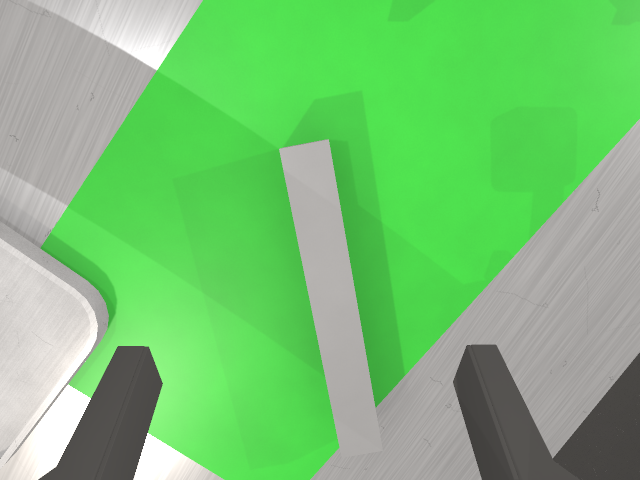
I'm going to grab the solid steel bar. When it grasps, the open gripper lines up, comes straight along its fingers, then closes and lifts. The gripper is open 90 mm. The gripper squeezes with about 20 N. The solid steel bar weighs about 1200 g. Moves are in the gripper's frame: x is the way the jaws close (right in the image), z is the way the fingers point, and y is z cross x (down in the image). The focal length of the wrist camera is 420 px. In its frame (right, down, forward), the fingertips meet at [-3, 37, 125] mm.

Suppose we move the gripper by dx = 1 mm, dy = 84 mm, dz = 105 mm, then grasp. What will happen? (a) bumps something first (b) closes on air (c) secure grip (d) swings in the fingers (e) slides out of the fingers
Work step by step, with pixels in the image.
Open fingertips: [237, 299] and [382, 299]
Their height above the table: 11 mm
Way in: clear.
The fingers overlap it by 24 mm from their tips.
Width at the pads: 29 mm
Once gripped, the pads press on it about 5° from head-on.
Weight: about 1200 g
Center of mass: [334, 304]
The pads can hold that.
Answer: c
